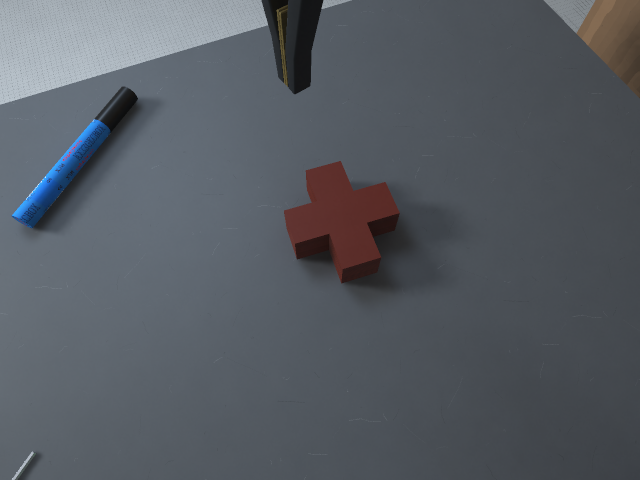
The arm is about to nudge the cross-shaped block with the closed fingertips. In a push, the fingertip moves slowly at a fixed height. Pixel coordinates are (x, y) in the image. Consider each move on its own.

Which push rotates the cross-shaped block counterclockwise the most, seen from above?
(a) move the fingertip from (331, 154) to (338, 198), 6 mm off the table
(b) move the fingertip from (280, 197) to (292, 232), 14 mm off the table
(b)
